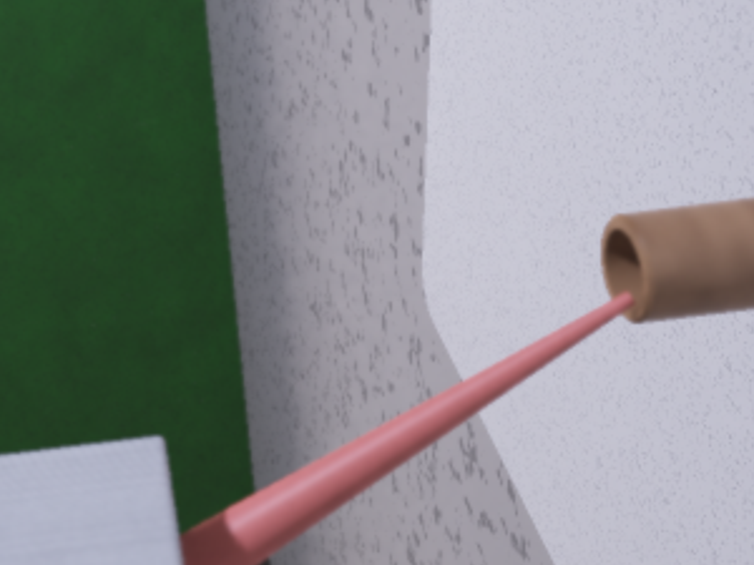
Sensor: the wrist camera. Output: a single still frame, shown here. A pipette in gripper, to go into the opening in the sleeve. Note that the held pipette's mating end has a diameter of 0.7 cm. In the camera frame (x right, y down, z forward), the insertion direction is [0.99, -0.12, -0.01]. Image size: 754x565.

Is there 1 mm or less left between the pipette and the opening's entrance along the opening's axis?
Yes

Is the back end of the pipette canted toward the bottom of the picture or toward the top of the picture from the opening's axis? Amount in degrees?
Down, 26°

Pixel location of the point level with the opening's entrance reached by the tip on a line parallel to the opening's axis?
(636, 297)

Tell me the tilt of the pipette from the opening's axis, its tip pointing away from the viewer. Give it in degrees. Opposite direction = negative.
-16

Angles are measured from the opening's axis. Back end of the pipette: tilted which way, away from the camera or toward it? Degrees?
Away from the camera, 16°

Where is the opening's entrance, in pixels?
(623, 269)

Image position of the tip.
(631, 298)

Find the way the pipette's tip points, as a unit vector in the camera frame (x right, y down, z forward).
[0.80, -0.57, -0.19]

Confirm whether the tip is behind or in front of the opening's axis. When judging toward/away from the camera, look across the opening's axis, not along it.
In front

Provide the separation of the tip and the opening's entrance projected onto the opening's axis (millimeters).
0.5 mm
